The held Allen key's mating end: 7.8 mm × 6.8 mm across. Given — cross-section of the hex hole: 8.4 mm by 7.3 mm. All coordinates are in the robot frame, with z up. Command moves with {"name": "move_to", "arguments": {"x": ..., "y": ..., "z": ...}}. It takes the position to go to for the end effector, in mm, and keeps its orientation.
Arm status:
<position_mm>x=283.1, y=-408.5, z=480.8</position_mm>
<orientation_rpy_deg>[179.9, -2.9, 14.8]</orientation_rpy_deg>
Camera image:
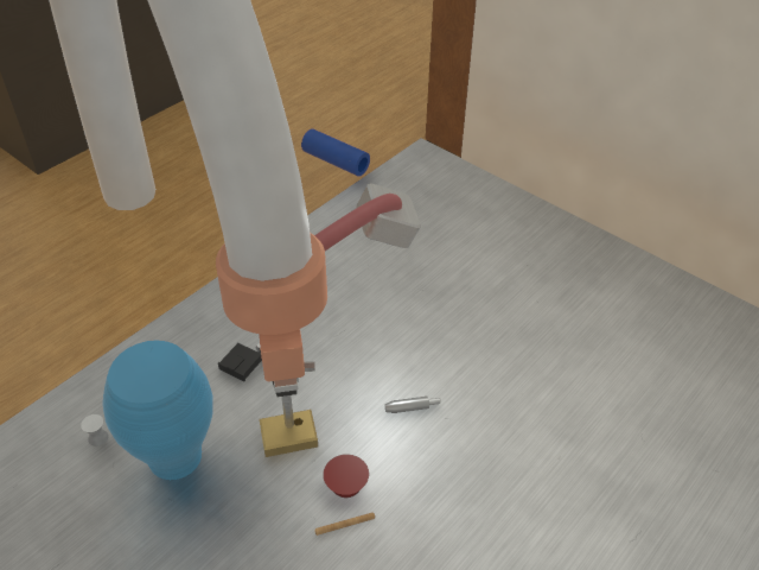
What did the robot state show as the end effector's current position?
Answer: x=283.1, y=-408.5, z=480.8
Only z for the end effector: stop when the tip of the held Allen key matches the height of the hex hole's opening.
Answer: {"name": "move_to", "arguments": {"x": 283.1, "y": -408.5, "z": 480.2}}
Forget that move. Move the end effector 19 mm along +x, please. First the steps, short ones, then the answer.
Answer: Now at x=283.1, y=-408.5, z=480.8
Move by x=19.0, y=0.0, z=0.0
x: 283.1 + 19.0 = 302.1
y: -408.5 + 0.0 = -408.5
z: 480.8 + 0.0 = 480.8
Final answer: {"name": "move_to", "arguments": {"x": 302.1, "y": -408.5, "z": 480.8}}
